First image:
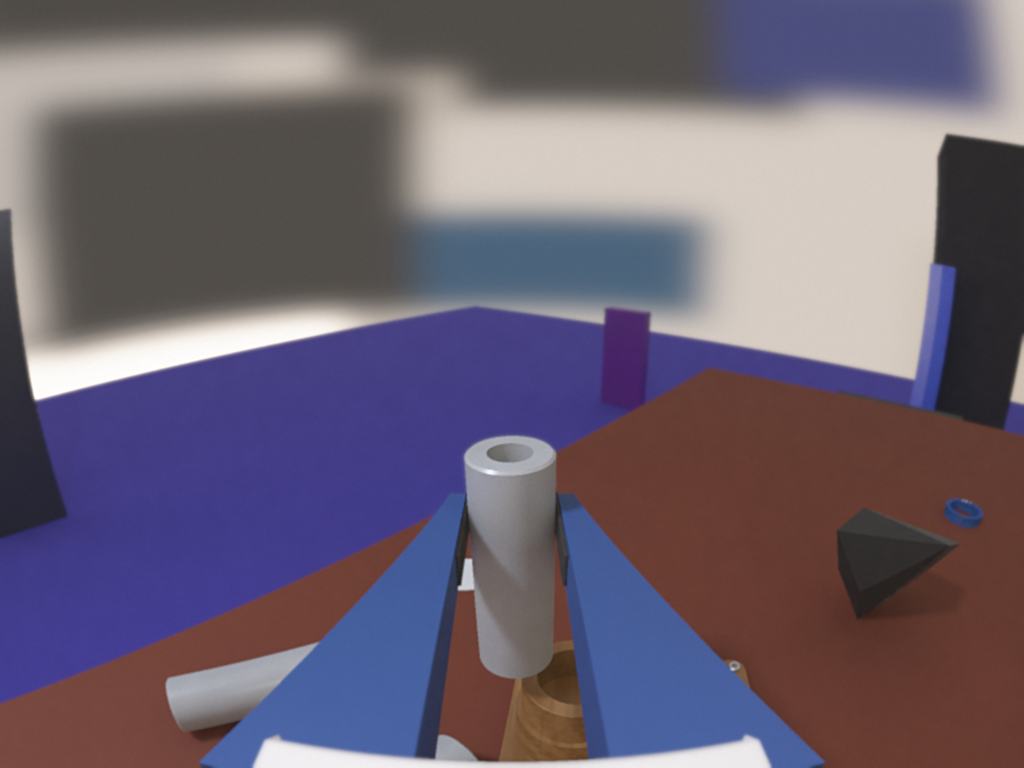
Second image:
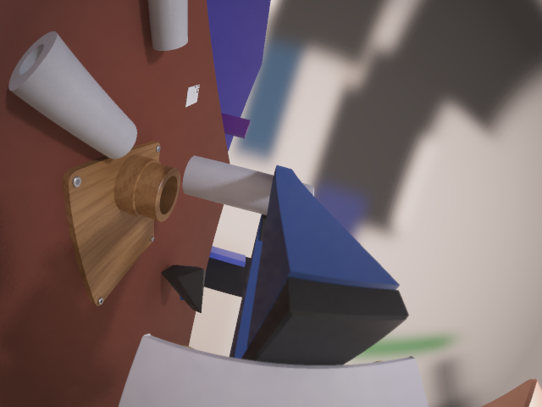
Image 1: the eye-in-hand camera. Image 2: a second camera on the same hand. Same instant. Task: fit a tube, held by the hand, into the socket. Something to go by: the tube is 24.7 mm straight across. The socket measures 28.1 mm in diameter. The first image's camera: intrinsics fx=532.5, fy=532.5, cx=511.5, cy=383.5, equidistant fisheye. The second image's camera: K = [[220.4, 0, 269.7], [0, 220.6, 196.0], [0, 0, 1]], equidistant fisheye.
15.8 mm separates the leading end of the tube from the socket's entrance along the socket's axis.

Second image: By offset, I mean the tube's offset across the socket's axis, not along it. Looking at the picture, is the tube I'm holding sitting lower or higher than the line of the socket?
higher
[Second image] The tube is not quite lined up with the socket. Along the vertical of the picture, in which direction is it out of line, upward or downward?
Upward
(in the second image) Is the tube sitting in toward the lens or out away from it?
in
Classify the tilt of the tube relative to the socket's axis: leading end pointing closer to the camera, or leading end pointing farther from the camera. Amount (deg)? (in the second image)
farther, 1°
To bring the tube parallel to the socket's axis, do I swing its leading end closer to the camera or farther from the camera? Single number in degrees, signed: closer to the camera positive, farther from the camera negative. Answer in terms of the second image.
1
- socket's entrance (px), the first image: [576, 675]
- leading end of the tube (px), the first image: [516, 652]
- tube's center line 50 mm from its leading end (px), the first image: [512, 531]
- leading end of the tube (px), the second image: [190, 174]
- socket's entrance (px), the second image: [169, 195]
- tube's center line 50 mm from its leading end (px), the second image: [268, 194]
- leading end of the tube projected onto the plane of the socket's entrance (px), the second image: [168, 168]
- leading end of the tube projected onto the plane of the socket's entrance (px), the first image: [516, 681]
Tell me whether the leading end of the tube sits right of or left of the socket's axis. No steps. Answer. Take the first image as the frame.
left
